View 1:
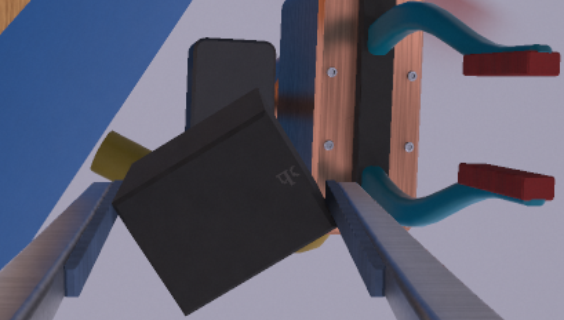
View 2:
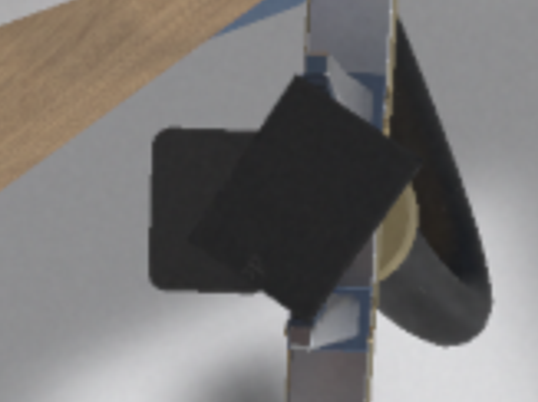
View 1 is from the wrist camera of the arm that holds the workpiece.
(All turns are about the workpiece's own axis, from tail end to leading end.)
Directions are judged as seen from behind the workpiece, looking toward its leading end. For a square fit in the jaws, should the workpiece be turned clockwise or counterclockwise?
Clockwise
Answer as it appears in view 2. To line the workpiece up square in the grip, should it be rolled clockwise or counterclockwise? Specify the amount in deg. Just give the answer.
Counterclockwise, 31.8 deg
